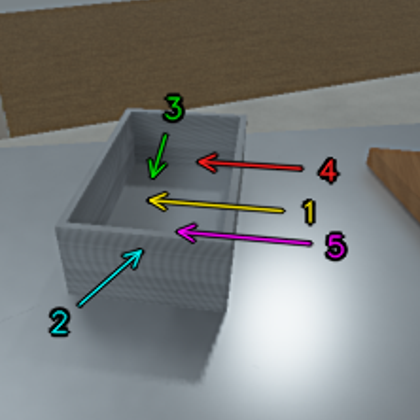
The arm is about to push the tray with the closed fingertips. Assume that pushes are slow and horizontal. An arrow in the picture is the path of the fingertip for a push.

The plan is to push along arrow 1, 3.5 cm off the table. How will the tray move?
It slides, and turns clockwise by about 30° (seen from above).
